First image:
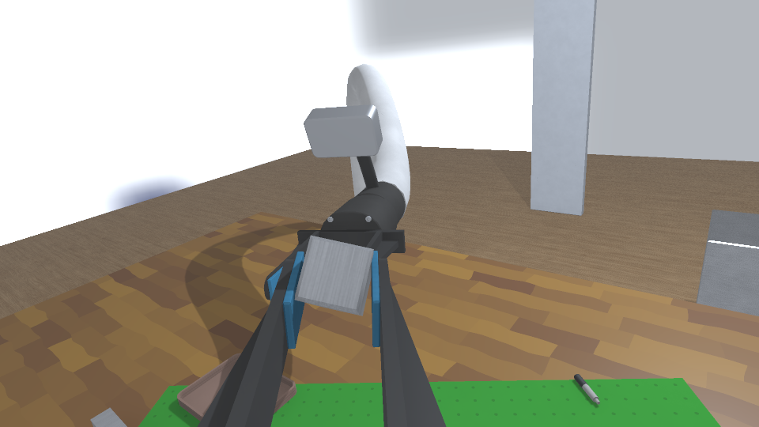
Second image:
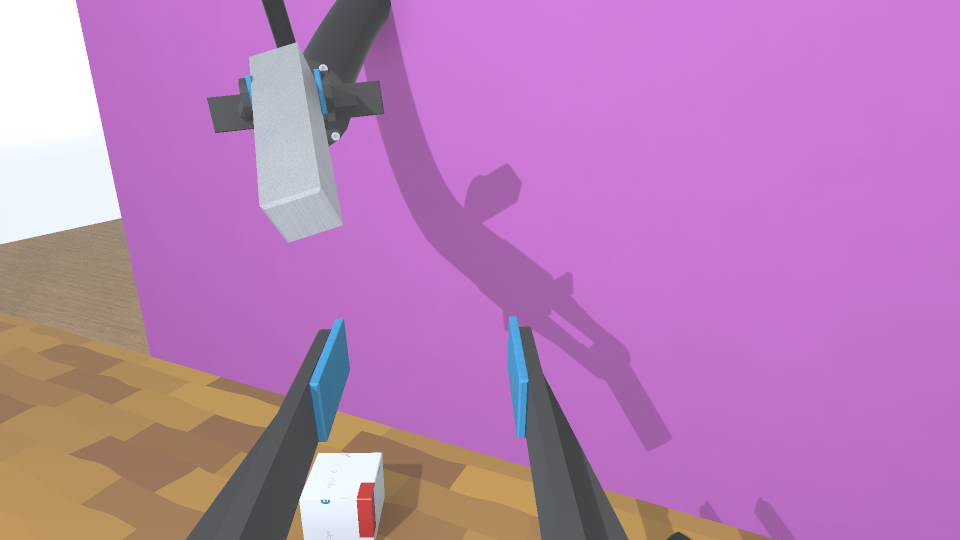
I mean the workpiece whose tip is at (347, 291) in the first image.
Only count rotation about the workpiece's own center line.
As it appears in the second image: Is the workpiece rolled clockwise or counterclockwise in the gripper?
Counterclockwise

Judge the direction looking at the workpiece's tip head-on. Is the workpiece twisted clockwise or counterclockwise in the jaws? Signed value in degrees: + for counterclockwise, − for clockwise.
13
